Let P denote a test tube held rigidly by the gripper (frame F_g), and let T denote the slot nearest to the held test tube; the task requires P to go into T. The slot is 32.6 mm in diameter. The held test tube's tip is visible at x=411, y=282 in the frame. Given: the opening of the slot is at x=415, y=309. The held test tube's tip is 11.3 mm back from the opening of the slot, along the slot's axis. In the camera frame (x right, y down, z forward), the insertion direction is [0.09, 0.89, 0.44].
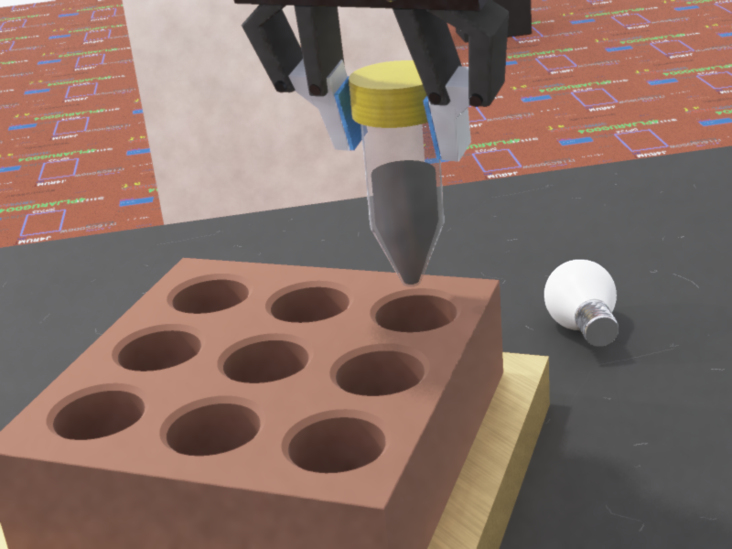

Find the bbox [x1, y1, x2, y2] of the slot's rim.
[375, 290, 456, 329]
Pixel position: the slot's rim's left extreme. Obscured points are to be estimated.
x=374, y=312
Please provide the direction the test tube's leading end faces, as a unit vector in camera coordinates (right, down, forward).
[0.08, 0.89, 0.45]
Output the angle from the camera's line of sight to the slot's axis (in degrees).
62°
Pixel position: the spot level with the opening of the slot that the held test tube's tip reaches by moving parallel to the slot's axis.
x=413, y=308
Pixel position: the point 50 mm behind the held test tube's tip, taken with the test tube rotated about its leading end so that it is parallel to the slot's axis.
x=401, y=164
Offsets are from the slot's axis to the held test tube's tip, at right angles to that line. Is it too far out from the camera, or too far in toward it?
Too far out from the camera, 1 mm.
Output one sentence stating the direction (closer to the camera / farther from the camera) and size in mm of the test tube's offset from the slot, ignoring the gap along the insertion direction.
The test tube is 1 mm farther from the camera.
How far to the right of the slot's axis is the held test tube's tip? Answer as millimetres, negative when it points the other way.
-1
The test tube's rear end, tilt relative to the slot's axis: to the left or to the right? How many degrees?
0°
